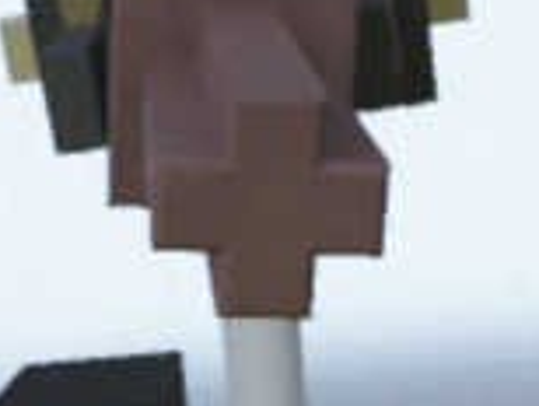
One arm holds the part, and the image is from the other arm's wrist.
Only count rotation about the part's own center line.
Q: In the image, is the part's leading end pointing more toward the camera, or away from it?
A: Toward
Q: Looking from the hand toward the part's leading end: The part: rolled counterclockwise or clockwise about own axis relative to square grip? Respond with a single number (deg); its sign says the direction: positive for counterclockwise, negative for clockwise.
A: 12
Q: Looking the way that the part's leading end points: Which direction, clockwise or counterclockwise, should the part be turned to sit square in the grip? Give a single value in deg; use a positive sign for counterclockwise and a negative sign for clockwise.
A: -12
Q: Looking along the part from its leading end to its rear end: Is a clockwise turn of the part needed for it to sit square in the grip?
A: No
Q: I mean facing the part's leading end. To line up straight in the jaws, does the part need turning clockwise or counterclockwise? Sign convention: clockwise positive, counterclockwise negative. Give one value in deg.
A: -12
